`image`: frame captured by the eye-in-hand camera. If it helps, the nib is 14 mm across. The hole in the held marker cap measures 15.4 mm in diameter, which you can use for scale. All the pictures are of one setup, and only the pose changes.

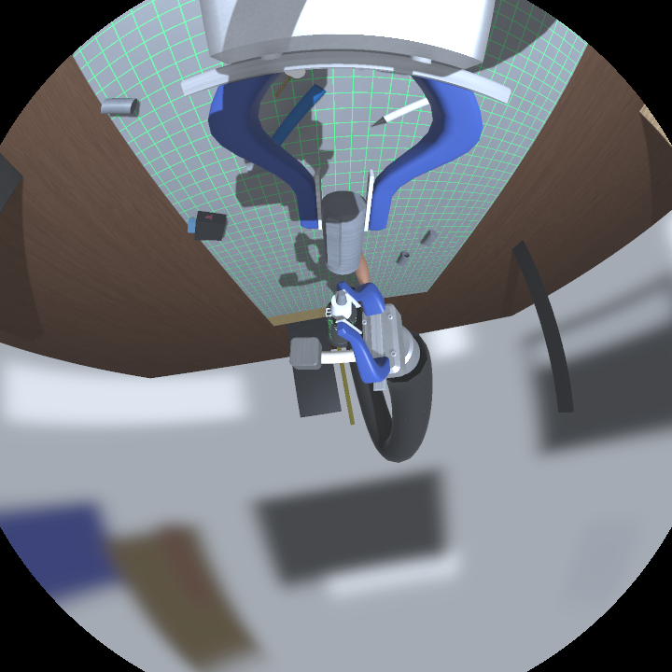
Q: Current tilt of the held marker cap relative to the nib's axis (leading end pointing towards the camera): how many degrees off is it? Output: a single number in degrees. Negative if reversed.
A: 0
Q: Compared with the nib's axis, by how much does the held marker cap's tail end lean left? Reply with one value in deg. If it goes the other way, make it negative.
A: 0
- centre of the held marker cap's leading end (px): x=342, y=261
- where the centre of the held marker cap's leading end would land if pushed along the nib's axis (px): x=341, y=293

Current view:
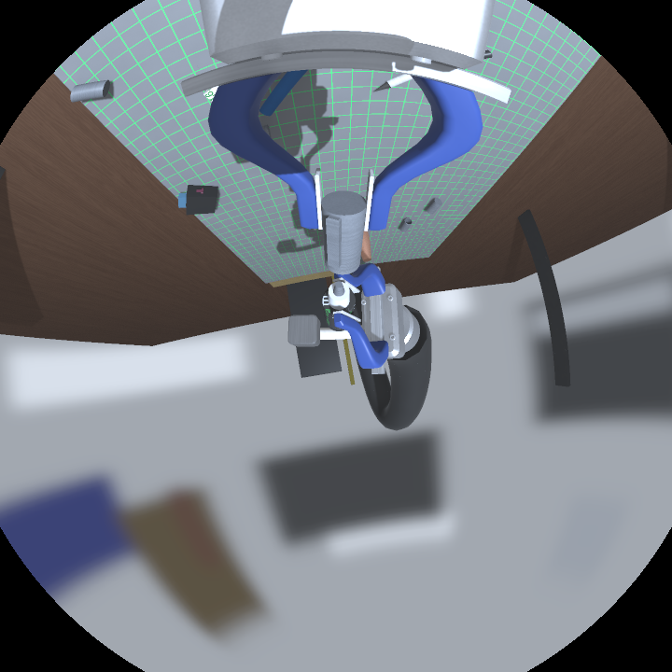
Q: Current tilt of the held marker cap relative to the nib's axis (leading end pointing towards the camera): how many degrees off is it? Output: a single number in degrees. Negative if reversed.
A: 10
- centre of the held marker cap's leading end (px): x=342, y=261
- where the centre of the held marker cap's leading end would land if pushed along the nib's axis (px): x=341, y=278

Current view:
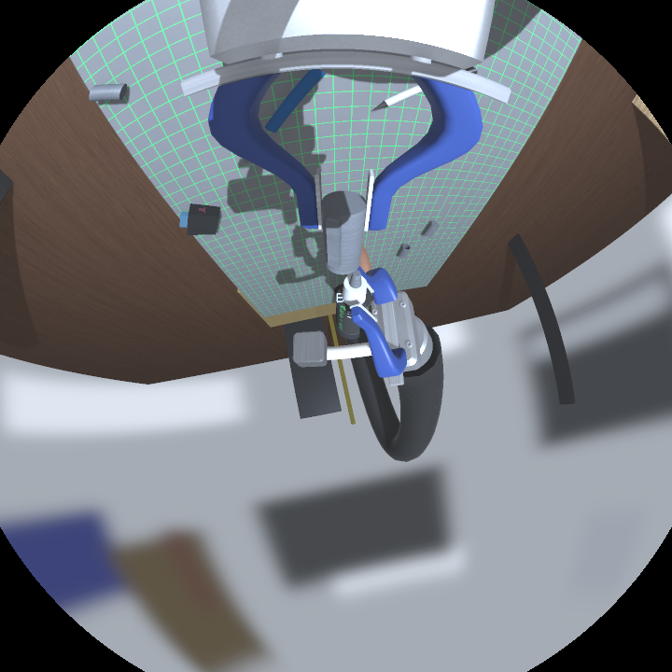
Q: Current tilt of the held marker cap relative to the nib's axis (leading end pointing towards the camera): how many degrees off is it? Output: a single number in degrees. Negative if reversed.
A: 0
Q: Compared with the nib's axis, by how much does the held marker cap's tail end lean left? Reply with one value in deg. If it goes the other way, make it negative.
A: 0
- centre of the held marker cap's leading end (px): x=342, y=261
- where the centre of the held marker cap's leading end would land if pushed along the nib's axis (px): x=342, y=270

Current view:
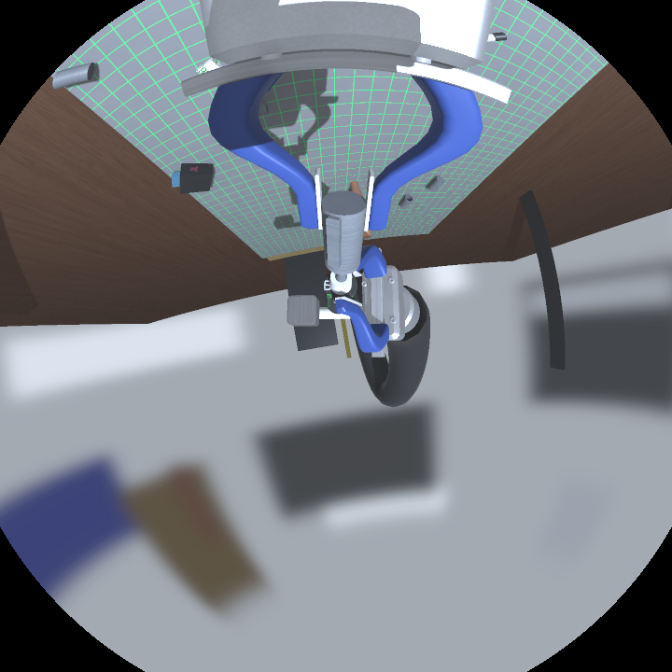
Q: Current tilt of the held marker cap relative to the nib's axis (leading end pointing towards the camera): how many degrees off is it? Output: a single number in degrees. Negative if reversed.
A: 16
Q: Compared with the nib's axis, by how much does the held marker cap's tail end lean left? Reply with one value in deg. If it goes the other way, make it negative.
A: 2
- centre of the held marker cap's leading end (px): x=342, y=261
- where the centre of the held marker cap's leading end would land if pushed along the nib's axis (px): x=341, y=271

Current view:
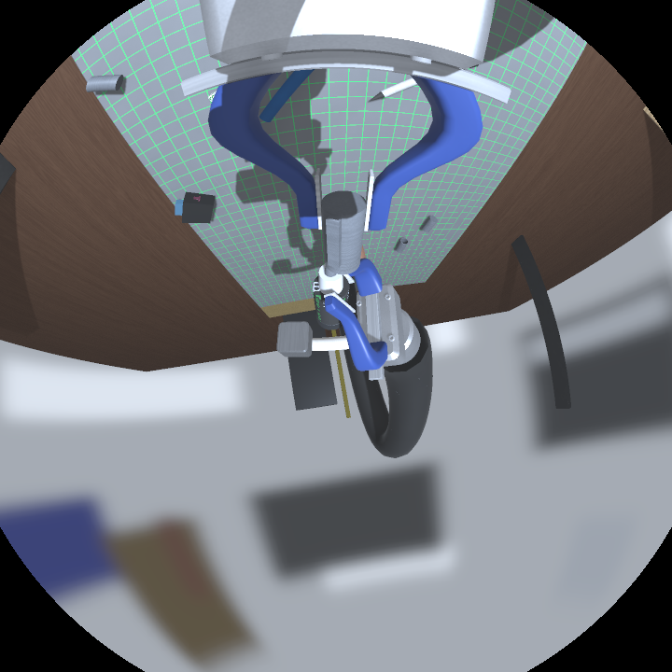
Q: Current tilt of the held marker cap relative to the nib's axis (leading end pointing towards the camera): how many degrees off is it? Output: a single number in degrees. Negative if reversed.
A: 2
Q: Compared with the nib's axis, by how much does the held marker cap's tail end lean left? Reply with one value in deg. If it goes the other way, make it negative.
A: 1
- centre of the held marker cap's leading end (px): x=342, y=261
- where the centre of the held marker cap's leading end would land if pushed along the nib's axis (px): x=342, y=263

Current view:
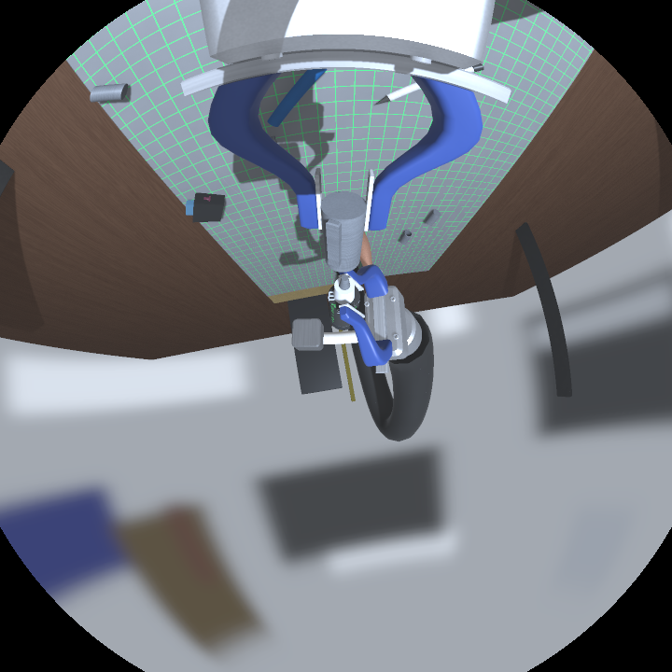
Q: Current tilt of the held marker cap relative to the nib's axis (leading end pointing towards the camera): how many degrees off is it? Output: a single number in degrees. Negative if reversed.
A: 0
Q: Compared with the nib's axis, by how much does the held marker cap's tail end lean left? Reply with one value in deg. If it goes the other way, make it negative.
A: 0
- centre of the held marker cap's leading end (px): x=342, y=258
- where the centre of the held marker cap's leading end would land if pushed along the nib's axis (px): x=341, y=280

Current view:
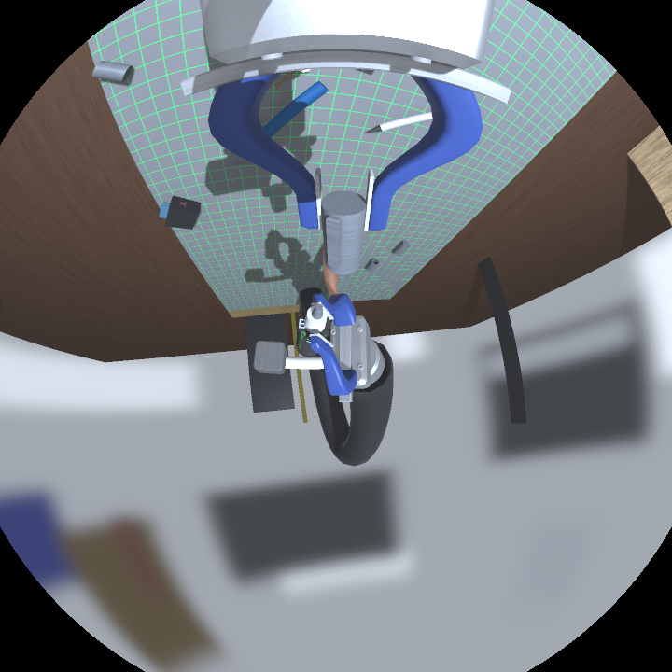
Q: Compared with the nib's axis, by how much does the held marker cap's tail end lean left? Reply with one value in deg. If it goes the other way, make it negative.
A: 11
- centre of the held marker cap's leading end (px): x=342, y=261
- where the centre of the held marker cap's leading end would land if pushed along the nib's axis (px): x=331, y=294

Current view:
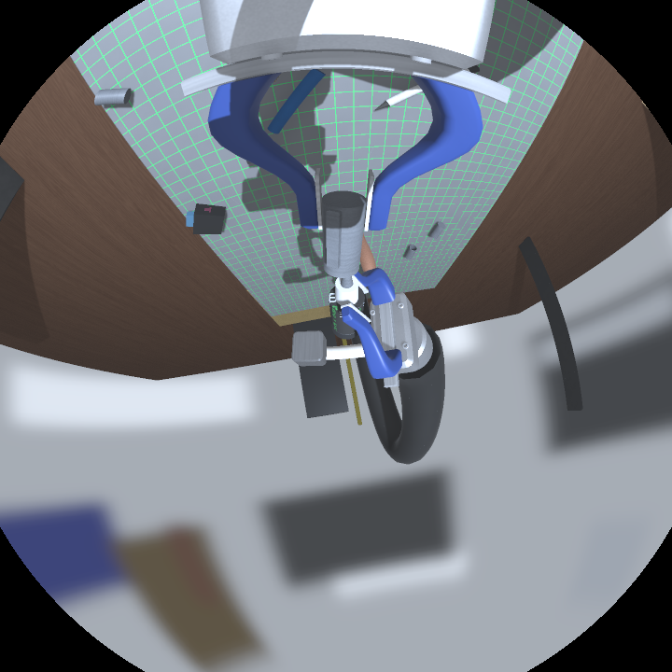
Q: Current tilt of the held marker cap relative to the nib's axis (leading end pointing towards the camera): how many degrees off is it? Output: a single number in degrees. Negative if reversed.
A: 10
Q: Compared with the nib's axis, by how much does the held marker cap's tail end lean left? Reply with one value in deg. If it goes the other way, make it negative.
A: -3
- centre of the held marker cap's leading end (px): x=341, y=266
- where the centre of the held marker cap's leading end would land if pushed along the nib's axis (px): x=341, y=276
